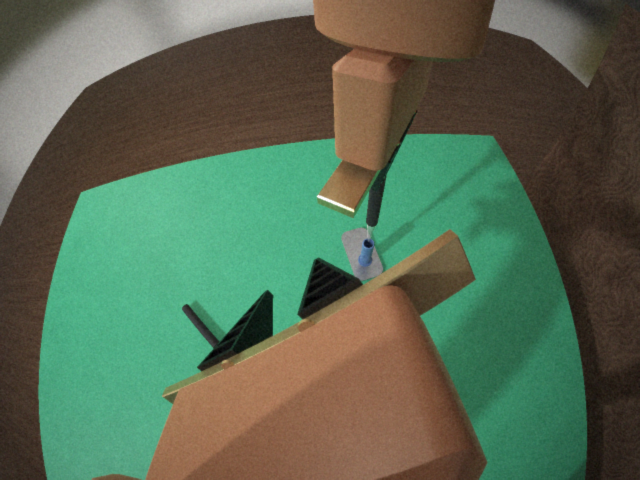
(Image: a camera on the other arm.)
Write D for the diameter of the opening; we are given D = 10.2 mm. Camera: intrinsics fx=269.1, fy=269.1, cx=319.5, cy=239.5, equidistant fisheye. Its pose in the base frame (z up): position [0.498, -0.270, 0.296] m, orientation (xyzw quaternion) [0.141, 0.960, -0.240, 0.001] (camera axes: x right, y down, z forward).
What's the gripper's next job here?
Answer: Swing the held dispenser's upper end 3° further from the camera, pivoting on its lower end. Shift the held dispenser 2.1 mm nearer to the camera. Then slide it straight in.

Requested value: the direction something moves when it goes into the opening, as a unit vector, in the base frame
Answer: [0.00, 0.00, -1.00]

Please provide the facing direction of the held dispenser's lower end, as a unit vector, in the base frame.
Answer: [-0.04, -0.03, -1.00]

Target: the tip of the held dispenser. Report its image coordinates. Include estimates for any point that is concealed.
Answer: (368, 240)

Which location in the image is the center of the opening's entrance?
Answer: (368, 243)

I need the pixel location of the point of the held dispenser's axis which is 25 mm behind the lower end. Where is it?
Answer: (370, 229)

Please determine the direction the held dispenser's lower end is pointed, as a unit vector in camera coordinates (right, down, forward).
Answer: [0.09, 0.42, 0.90]

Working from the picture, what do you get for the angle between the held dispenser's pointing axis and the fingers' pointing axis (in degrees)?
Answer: 3

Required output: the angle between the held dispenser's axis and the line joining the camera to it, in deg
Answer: 25

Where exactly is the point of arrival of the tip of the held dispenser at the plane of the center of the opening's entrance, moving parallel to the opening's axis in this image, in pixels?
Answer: (368, 241)

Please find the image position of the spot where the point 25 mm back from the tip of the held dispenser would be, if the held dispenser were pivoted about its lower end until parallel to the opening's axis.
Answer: (371, 228)
